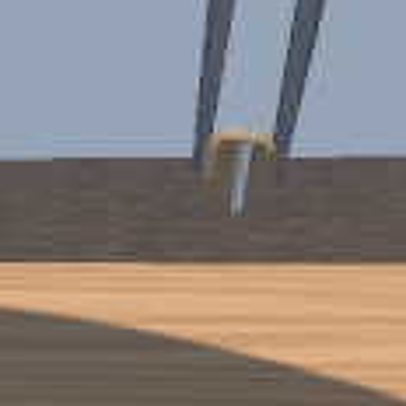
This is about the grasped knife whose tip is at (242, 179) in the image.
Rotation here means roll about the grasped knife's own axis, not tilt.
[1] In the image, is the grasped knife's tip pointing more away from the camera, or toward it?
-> toward
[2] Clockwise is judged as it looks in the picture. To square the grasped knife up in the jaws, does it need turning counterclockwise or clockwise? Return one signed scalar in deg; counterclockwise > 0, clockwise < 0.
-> 0
